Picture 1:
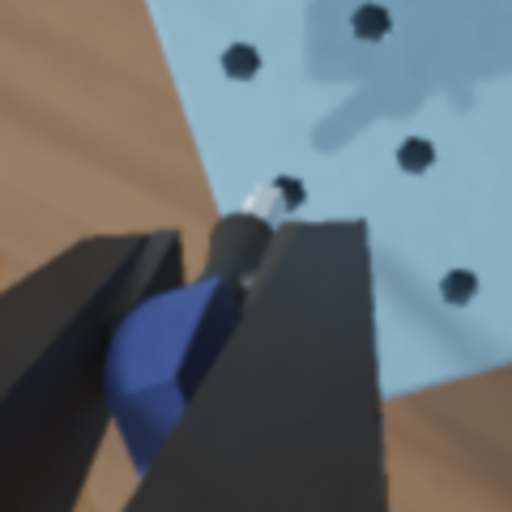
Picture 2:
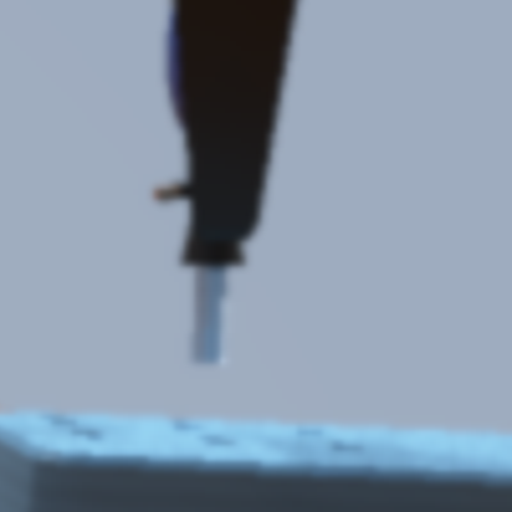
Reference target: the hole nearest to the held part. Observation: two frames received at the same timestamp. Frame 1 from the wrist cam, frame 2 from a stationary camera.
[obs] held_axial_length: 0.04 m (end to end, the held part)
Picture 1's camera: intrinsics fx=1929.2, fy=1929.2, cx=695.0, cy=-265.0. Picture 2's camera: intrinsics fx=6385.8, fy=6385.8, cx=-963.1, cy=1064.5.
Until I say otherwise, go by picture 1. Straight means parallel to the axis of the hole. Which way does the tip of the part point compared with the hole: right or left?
Left

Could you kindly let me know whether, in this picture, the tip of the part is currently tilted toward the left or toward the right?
The tip is tilted toward the left.

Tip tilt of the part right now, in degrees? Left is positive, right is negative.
+2°

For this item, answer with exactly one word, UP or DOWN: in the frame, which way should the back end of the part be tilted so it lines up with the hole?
UP

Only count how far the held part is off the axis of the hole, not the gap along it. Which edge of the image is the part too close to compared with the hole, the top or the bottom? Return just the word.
top

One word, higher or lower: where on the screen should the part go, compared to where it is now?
lower
